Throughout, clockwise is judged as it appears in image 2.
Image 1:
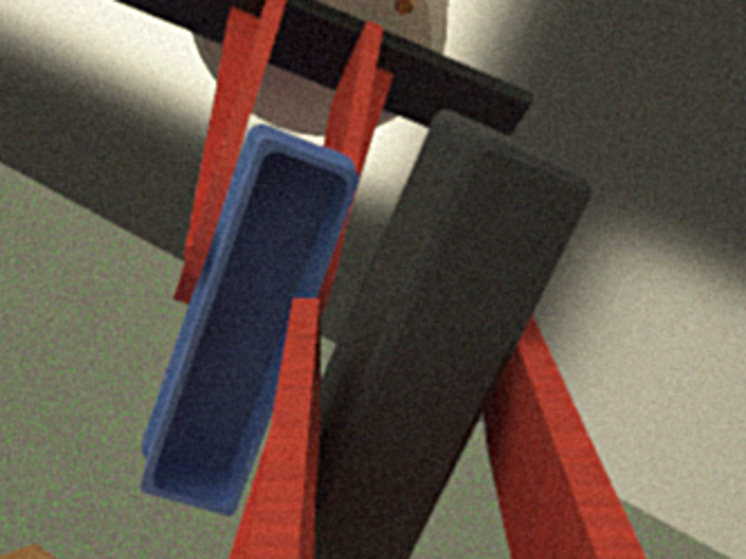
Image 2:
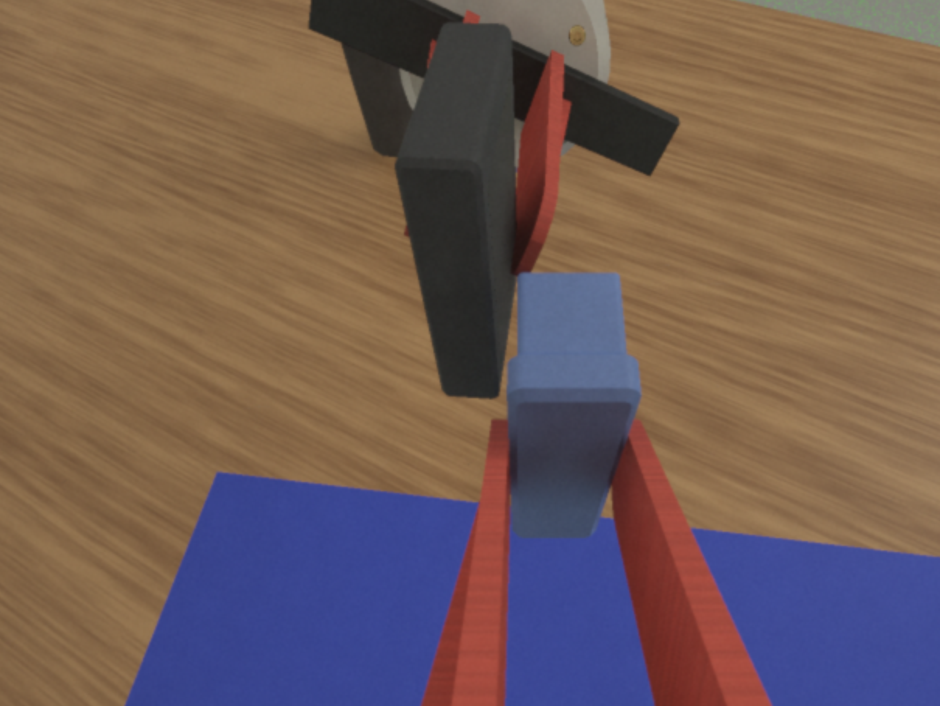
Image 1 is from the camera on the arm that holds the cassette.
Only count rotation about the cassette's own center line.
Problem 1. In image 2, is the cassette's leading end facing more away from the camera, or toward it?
Toward
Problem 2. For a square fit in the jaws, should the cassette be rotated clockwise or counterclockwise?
Clockwise
